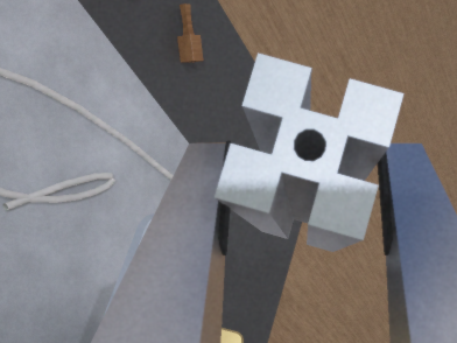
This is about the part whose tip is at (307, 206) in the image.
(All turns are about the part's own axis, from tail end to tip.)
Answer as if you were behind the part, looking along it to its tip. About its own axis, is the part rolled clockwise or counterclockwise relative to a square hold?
Clockwise
